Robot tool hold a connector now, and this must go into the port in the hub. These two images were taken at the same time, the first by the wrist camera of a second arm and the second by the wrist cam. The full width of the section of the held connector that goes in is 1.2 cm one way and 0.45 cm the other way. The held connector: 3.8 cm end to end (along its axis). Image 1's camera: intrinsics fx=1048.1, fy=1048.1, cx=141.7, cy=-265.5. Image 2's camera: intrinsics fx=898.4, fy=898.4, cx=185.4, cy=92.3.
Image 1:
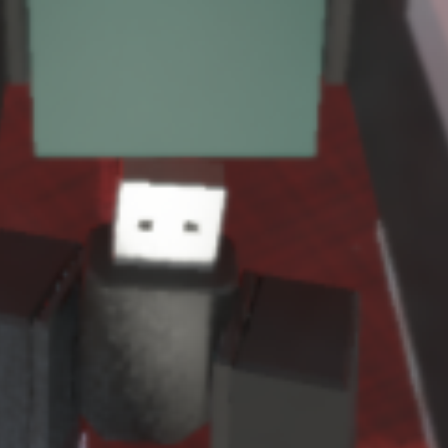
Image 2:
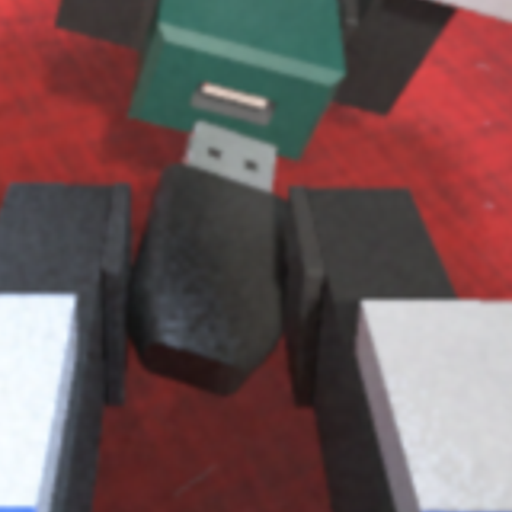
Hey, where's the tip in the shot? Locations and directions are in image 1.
(173, 171)
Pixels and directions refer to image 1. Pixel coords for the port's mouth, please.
(173, 105)
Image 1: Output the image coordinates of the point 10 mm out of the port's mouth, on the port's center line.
(172, 178)
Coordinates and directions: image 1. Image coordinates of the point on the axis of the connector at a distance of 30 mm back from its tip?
(146, 368)
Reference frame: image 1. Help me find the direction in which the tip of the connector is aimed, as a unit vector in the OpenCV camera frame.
[0.10, -0.94, -0.32]
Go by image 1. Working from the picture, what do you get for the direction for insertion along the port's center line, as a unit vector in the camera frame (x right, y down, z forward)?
[0.00, -0.94, -0.33]
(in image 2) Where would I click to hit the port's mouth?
(233, 103)
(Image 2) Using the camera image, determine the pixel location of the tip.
(232, 143)
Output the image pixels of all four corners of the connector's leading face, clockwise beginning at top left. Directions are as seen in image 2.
(197, 119), (277, 146), (265, 168), (187, 141)
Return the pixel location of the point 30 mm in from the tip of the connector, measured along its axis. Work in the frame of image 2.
(203, 309)
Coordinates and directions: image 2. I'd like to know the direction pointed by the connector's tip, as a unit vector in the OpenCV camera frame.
[0.15, -0.60, 0.79]
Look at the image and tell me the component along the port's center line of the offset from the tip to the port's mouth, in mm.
9.0 mm
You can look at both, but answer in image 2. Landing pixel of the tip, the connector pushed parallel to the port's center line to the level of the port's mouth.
(233, 103)
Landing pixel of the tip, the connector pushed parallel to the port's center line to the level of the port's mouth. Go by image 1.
(173, 106)
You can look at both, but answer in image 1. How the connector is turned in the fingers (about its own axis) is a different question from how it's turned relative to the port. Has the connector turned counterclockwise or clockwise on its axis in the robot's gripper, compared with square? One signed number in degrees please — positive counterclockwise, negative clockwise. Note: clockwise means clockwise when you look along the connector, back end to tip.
-17
